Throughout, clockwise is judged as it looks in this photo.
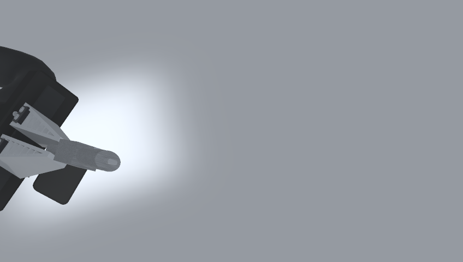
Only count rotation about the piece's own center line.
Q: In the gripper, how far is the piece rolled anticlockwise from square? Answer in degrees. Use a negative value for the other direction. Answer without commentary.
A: 16.7
